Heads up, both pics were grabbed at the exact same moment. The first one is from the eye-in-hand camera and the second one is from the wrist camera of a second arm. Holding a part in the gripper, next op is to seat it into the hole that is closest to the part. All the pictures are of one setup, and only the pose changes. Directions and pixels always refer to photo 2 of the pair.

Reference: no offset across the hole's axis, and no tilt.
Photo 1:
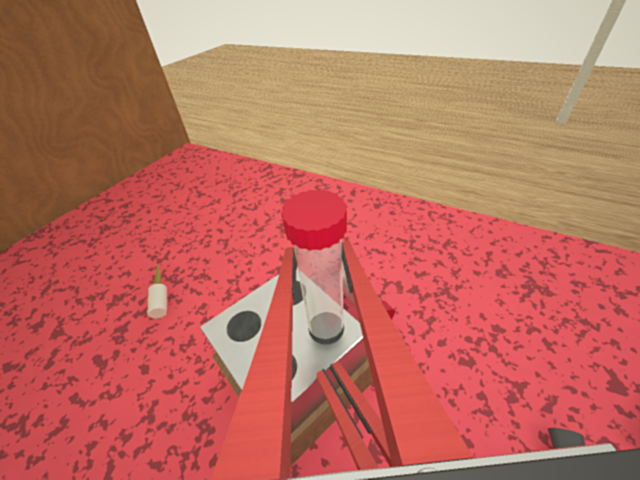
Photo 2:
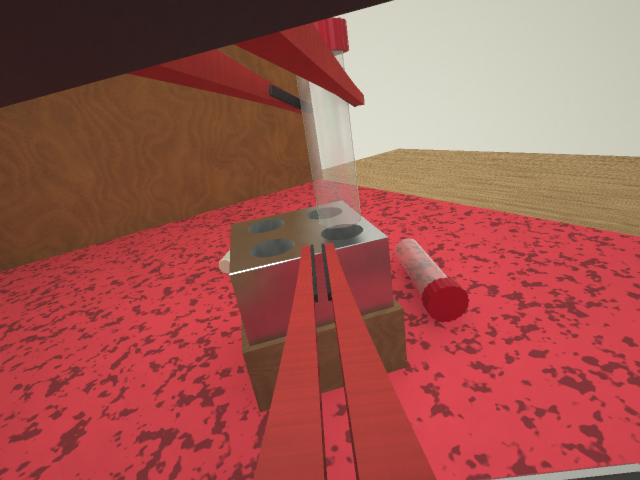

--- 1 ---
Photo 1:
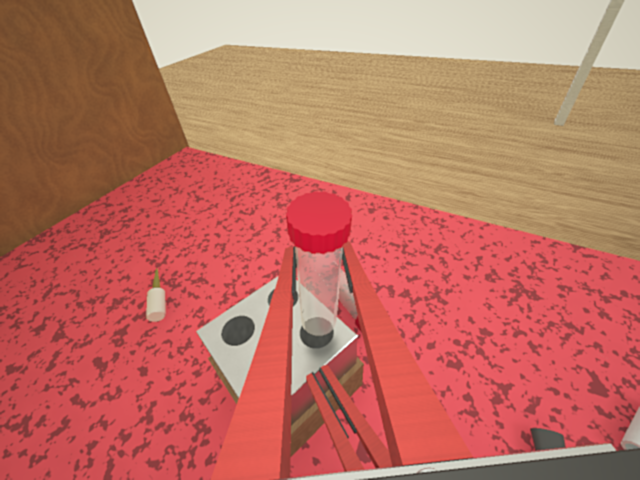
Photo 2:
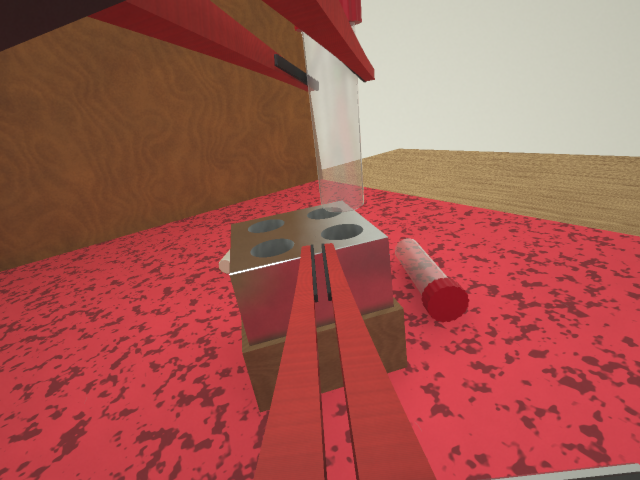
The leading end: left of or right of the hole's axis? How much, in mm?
2.5 mm right
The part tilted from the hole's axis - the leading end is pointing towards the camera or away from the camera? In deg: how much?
4° away
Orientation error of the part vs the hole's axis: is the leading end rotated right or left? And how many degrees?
3° left
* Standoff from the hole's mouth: 16.5 mm

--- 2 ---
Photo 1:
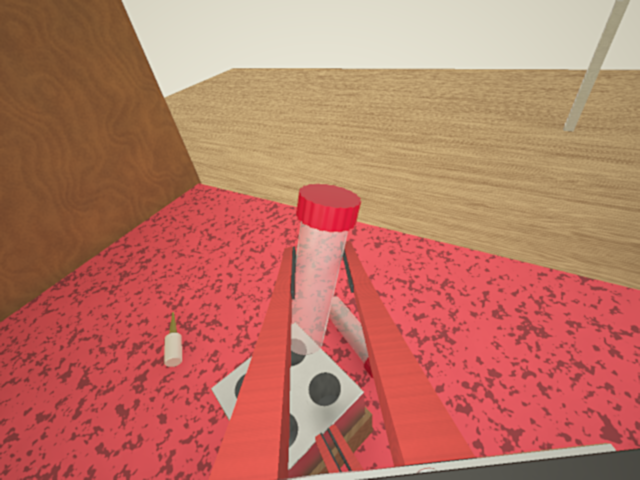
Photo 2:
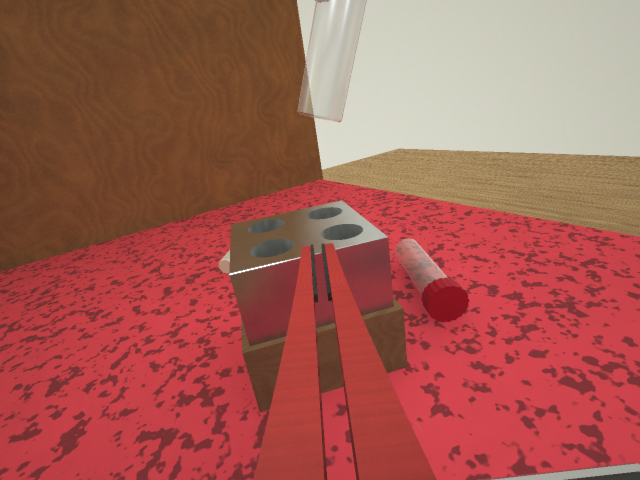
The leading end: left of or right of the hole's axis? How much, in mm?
3.7 mm left
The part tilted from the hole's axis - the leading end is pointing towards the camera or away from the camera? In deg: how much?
4° towards
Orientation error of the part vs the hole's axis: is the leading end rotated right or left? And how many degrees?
20° left
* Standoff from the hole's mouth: 64.5 mm
